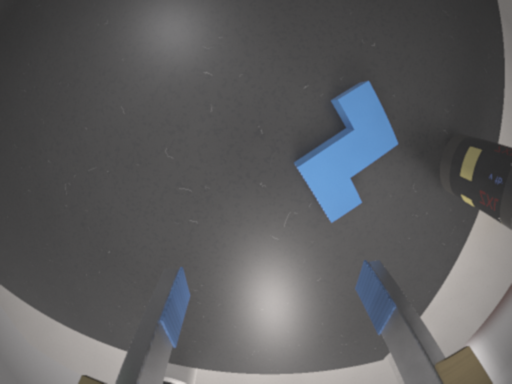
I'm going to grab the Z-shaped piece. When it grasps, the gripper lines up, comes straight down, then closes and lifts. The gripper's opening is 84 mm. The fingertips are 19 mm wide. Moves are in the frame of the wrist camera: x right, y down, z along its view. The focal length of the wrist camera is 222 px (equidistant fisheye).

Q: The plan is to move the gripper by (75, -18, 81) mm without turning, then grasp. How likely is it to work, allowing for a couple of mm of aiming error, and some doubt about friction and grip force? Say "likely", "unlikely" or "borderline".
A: unlikely

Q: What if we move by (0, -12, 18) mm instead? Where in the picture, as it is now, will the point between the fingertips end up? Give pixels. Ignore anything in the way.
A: (273, 248)

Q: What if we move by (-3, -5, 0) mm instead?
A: (269, 272)

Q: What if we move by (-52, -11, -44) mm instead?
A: (114, 294)

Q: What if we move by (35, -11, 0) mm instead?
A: (349, 257)

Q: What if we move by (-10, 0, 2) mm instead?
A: (254, 282)

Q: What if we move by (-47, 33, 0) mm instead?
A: (184, 333)

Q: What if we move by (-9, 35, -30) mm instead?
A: (257, 381)
